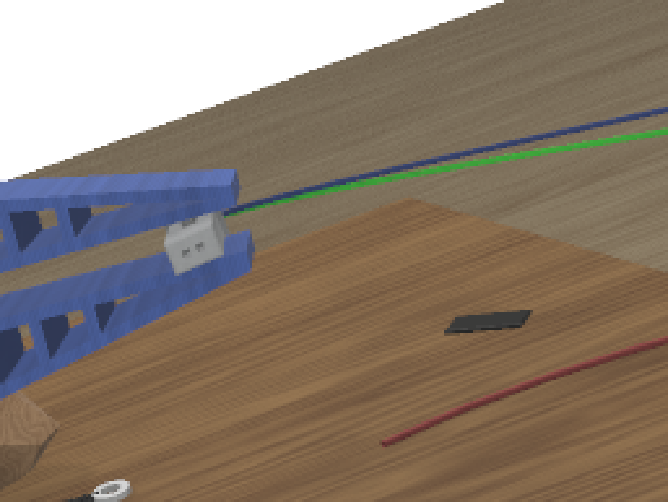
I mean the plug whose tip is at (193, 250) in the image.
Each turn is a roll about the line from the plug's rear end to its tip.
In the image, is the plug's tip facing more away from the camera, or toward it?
toward
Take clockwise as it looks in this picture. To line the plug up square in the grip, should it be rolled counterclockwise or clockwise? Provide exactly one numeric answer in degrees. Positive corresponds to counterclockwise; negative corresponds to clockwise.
-8
